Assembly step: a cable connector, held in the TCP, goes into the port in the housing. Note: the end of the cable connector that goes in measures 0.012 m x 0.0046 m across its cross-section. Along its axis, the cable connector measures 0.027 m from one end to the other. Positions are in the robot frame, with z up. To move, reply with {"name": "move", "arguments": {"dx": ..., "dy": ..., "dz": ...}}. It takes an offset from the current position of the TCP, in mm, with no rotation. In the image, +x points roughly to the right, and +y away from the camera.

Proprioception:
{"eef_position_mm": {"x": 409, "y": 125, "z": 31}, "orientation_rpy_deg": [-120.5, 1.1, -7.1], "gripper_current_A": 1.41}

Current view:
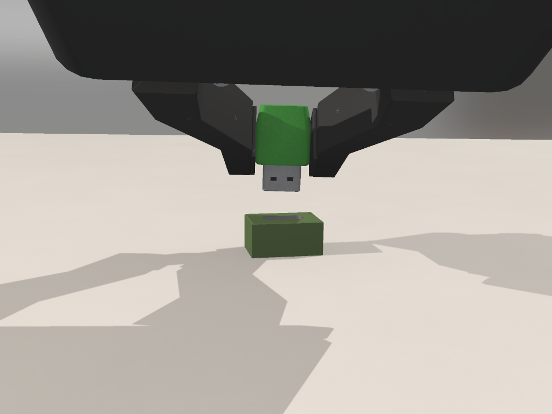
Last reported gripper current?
1.41 A
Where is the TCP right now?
{"x": 409, "y": 125, "z": 31}
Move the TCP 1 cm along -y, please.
{"name": "move", "arguments": {"dx": 0, "dy": -10, "dz": 0}}
